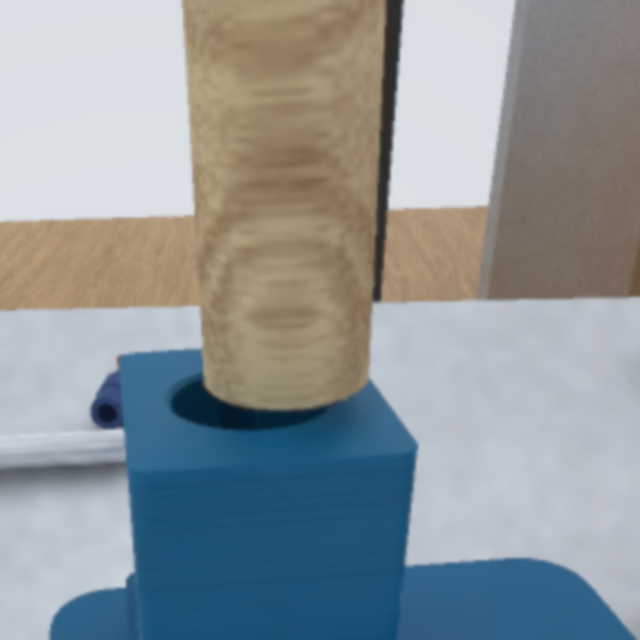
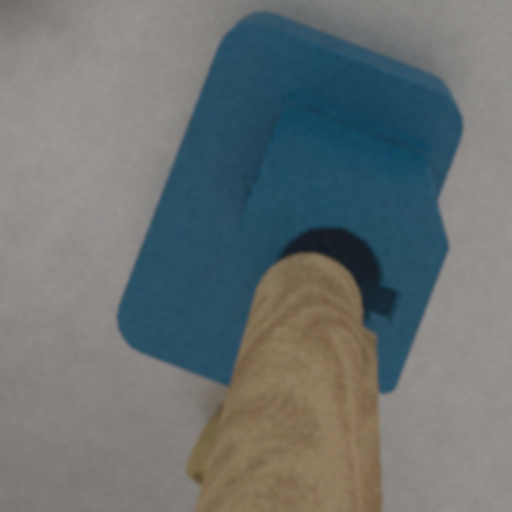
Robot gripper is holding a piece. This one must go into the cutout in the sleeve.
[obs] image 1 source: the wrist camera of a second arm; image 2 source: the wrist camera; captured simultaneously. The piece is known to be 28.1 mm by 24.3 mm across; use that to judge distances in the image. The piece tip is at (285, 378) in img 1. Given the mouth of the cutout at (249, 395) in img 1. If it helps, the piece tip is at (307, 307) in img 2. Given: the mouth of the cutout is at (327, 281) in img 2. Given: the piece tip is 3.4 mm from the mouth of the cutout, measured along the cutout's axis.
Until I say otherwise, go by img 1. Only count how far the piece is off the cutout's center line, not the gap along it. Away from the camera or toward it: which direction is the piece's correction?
Away from the camera.
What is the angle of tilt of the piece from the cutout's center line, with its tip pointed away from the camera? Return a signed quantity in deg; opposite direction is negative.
1
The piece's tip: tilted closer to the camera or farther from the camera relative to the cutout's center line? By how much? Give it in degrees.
1° farther
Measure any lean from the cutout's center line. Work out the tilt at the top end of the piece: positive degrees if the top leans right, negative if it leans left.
-2°
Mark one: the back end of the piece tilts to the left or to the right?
left
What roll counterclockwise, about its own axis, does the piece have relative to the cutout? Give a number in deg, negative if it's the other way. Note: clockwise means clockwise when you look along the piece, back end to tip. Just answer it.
-10
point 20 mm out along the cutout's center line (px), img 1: (250, 262)
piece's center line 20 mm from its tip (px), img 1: (284, 241)
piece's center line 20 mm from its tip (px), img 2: (299, 368)
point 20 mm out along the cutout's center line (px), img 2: (322, 341)
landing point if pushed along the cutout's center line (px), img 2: (308, 297)
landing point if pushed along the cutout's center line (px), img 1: (285, 400)
